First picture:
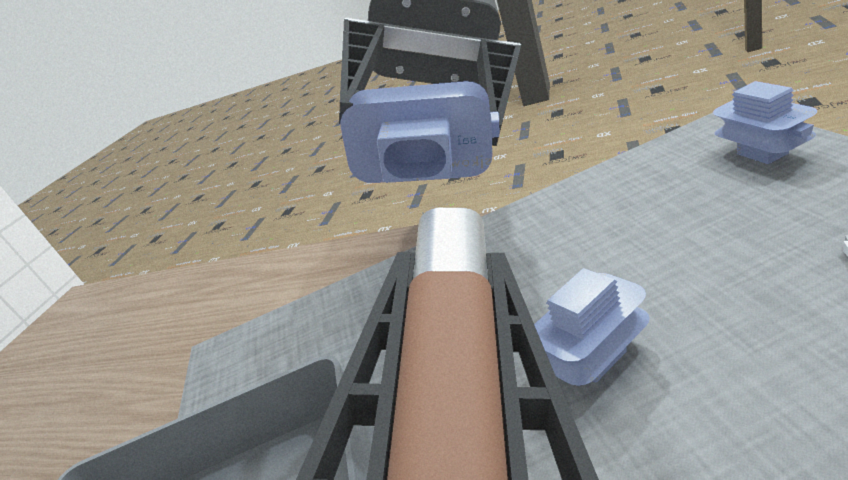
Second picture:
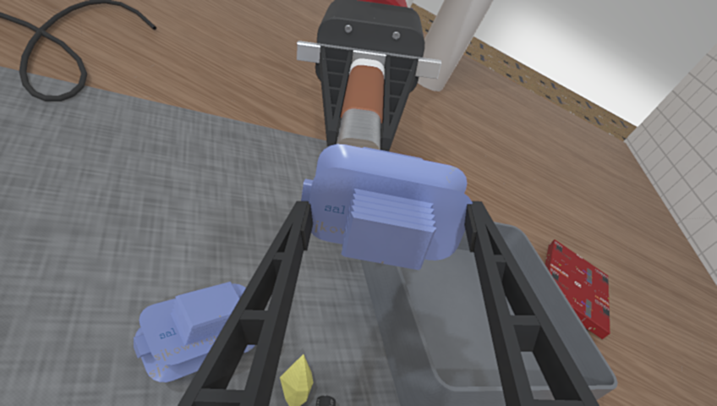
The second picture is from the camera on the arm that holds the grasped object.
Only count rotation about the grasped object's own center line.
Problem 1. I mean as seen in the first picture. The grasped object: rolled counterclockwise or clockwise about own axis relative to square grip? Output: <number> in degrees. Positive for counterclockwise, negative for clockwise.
13
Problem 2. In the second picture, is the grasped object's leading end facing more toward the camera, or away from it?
Away
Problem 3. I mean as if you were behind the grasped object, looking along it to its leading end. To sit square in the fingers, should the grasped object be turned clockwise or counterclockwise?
Counterclockwise
